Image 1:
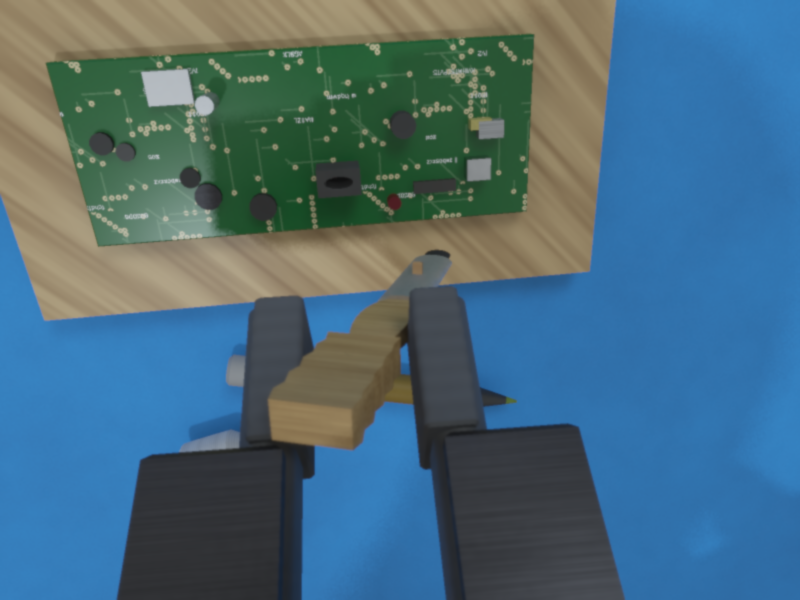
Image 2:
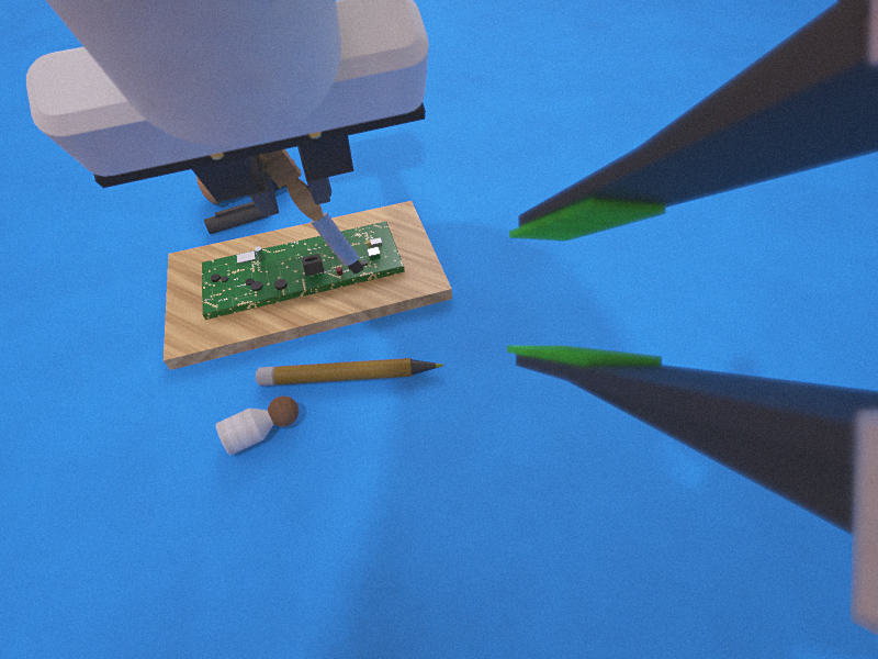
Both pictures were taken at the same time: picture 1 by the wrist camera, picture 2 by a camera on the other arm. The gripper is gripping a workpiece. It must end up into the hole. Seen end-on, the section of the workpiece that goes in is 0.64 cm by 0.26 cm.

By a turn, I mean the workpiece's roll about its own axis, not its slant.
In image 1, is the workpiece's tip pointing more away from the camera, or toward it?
Away
